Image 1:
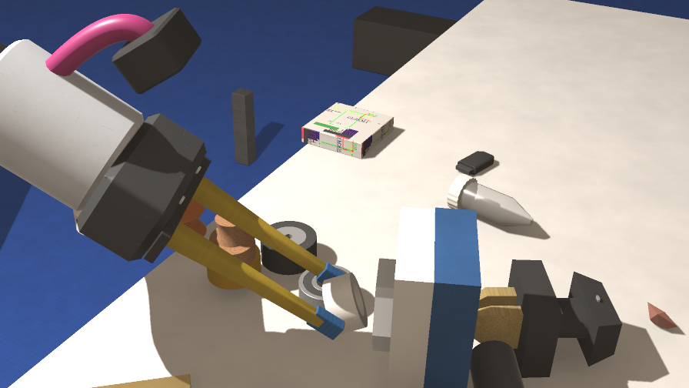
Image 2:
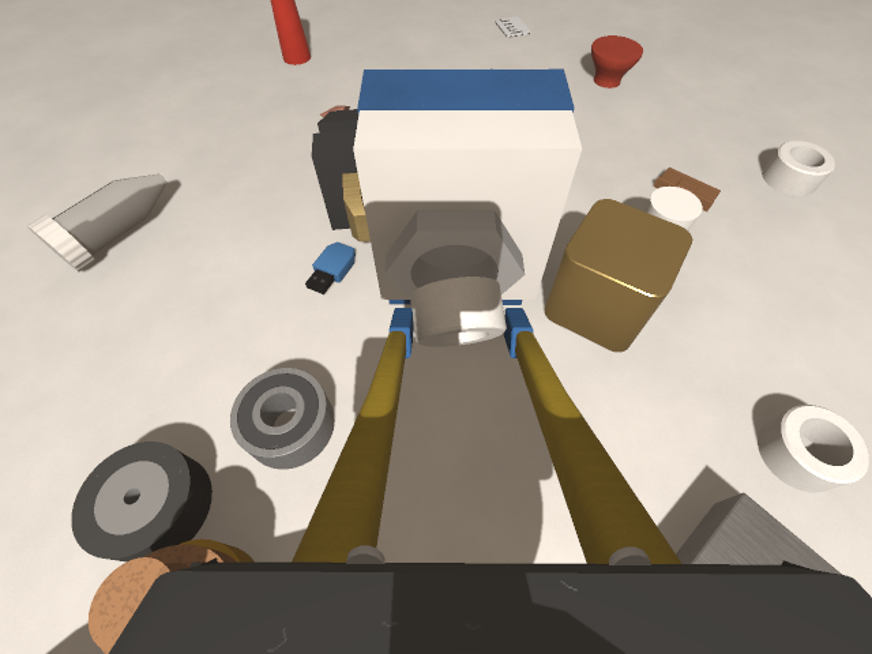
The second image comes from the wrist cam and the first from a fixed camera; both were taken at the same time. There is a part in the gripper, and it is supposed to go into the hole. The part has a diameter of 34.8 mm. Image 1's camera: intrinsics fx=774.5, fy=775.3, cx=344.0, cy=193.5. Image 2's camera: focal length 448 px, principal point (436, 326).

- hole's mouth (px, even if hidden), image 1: (375, 304)
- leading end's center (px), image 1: (358, 299)
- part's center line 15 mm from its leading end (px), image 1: (335, 306)
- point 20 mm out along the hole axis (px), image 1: (343, 301)
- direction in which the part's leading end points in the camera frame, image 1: [0.95, -0.29, -0.15]
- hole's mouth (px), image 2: (454, 274)
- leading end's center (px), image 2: (454, 291)
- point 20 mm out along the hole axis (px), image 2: (455, 316)
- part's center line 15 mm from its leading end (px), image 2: (460, 329)
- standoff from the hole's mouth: 10 mm
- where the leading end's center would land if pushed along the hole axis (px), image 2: (454, 270)
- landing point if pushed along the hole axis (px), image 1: (375, 301)

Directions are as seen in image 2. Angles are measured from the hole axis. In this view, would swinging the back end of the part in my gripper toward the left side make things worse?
No

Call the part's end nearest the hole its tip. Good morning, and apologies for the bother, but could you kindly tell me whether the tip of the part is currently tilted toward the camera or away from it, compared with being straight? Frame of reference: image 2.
Toward

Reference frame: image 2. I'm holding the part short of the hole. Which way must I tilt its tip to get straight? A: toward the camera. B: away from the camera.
B

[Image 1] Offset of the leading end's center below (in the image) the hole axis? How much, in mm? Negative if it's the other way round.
-2

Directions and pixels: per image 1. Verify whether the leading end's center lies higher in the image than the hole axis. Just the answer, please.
yes

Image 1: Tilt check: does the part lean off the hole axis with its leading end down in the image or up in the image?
up
